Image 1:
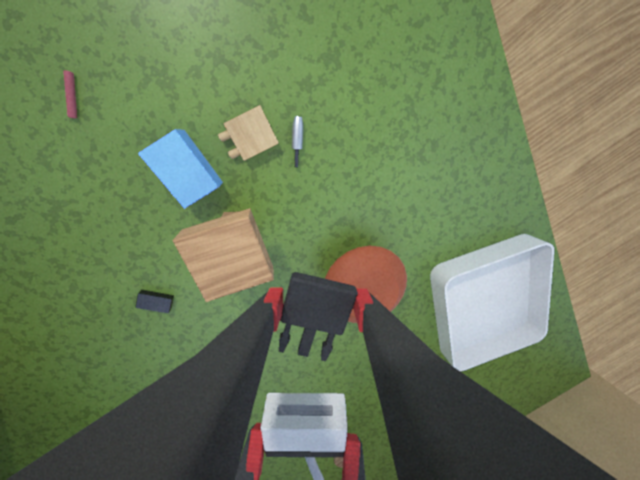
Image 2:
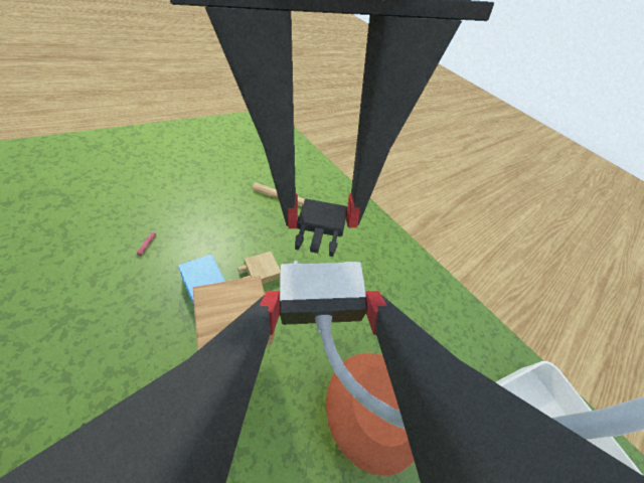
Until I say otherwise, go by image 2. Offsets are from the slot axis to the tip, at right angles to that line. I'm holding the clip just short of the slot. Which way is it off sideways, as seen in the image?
Left.

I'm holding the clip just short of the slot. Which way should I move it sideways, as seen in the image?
Right.

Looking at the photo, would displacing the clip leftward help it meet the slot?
No

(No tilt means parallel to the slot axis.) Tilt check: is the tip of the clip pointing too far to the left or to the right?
left

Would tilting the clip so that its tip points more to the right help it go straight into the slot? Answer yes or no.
yes

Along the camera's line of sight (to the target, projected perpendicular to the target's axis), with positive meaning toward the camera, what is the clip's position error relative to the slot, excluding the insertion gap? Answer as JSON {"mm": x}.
{"mm": -15}

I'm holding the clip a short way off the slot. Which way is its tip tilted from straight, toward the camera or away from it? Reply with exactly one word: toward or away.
toward

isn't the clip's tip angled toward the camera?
yes

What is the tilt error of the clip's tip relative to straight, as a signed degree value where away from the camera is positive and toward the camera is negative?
-8.3°
